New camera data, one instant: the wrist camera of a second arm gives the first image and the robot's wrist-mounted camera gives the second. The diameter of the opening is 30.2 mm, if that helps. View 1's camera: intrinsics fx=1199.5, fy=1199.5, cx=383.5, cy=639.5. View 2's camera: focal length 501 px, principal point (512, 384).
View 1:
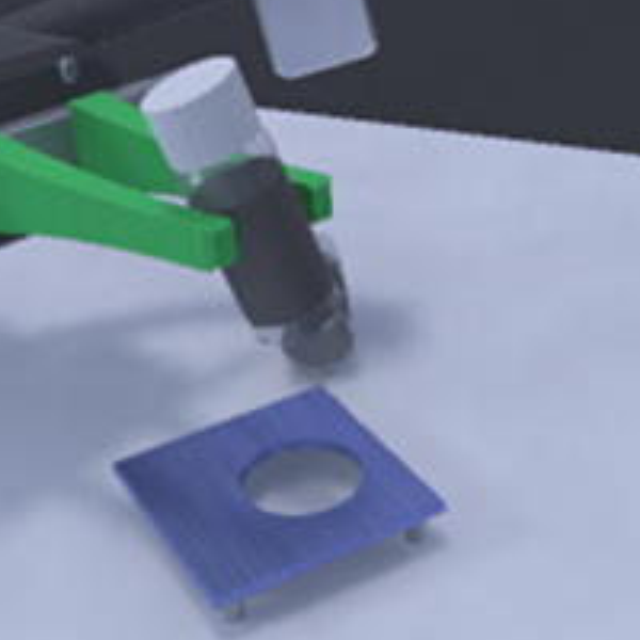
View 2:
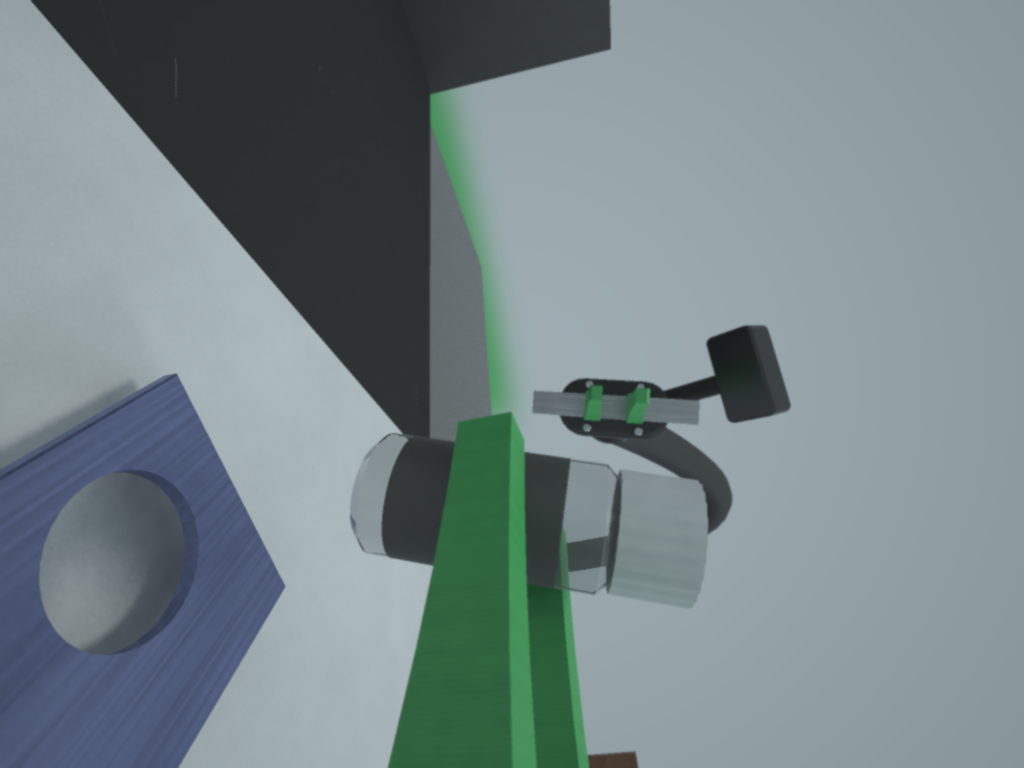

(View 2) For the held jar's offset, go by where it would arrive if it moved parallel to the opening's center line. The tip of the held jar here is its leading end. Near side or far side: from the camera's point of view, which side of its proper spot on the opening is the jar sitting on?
Far side

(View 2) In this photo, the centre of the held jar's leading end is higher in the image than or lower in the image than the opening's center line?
higher

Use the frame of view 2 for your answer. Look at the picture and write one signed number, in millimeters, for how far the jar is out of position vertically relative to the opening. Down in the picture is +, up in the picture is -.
-5.3 mm

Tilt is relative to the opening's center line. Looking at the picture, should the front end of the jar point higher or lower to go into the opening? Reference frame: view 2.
lower

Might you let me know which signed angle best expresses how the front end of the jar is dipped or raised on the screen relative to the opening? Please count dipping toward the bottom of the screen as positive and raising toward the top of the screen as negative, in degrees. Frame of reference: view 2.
-17°
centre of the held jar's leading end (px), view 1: (301, 322)
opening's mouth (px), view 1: (301, 475)
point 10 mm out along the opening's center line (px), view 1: (296, 441)
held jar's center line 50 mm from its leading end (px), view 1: (194, 99)
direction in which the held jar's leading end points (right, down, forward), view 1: [0.35, 0.66, 0.67]
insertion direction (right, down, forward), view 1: [0.07, 0.71, 0.70]
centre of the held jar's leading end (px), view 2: (372, 490)
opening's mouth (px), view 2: (132, 556)
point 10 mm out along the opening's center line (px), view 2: (184, 549)
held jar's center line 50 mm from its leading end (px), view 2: (672, 539)
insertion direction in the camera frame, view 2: [-0.98, 0.17, 0.12]
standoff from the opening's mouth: 43.1 mm
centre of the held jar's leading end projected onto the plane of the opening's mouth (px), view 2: (149, 523)
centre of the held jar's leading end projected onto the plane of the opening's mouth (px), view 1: (321, 484)
